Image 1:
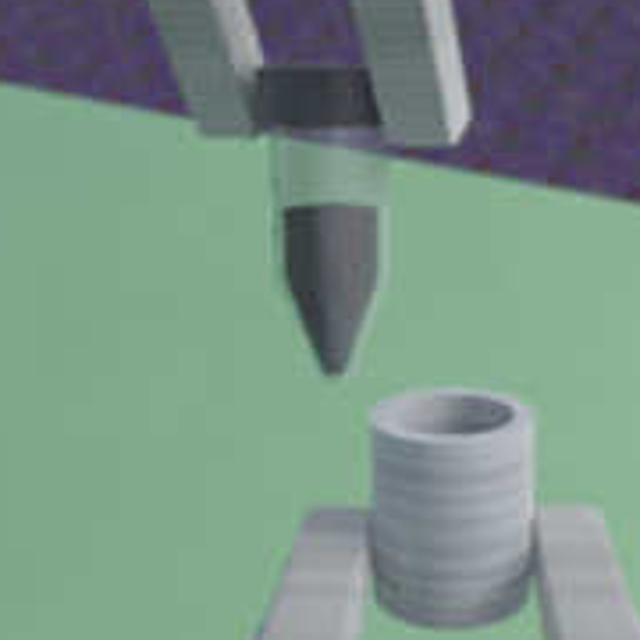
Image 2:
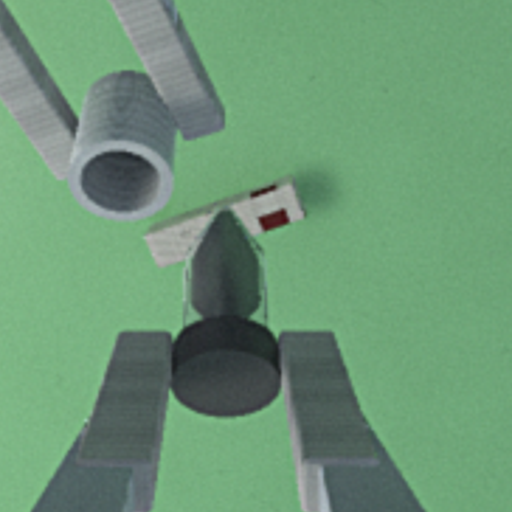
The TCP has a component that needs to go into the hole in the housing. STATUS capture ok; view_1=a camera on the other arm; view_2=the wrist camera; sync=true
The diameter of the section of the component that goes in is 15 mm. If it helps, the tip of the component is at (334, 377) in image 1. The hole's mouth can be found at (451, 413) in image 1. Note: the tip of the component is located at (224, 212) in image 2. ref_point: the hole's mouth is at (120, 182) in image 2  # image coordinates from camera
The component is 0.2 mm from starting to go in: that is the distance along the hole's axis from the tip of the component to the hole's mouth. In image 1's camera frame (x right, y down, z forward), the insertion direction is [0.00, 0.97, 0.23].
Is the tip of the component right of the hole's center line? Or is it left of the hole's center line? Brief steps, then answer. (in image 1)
Tip at (334, 377), hole at (451, 413)
Gap along the axis ≈ 0.2 mm
Pushed straight in, it lands at (334, 378)
Its miss has a component of 116.8 px left
Scale that way ≈ 7.69 px/mm
Offset = 116.8 / 7.69 = 15.2 mm
So: Left

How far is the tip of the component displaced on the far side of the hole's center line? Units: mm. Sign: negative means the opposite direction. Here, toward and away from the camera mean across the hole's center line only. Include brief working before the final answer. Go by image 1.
Image 1: tip at (334, 377), hole at (451, 413)
Image 2: tip at (224, 212), hole at (120, 182)
Let g be the gap along the axis, d the offset away from image 1's camera, and s the offset to the right in image 1
s ≈ -15.2 mm
In image 1 it looks 4.9 mm out along the axis: 0.94 g + 0.33 d + 0.02 s = 4.9
In image 2 it looks 21.2 mm across the axis (right is positive): 0.57 d - 0.82 s = 21.2
Solving: g = 0.2 mm, d = 15.3 mm
So: 15.3
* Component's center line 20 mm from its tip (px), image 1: (330, 233)
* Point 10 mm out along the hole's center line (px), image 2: (116, 217)
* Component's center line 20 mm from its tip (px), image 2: (225, 286)
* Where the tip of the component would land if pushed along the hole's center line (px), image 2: (224, 211)
